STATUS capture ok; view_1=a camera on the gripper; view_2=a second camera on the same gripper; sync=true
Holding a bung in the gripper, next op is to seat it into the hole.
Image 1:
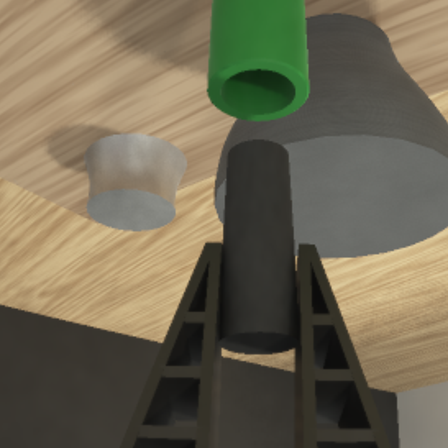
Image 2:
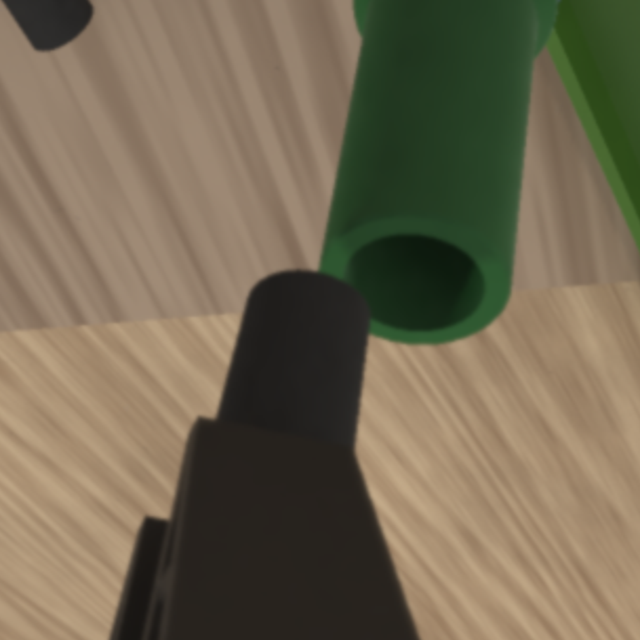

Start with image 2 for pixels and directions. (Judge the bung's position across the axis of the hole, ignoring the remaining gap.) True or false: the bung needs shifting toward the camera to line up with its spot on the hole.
False
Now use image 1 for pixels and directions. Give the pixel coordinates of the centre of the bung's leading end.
(258, 156)
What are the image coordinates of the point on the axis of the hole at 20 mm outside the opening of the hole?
(258, 185)
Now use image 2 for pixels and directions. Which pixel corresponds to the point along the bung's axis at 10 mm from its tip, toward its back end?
(292, 397)
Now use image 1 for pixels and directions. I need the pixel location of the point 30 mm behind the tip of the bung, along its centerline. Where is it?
(258, 303)
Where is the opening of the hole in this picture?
(258, 92)
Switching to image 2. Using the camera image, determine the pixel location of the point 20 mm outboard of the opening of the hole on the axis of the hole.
(389, 450)
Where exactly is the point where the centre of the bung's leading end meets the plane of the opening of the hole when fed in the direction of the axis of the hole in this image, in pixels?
(320, 250)
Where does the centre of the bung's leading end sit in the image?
(308, 313)
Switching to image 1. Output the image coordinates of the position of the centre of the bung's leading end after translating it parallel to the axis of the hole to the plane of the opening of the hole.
(258, 123)
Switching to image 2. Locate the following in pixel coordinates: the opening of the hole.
(413, 284)
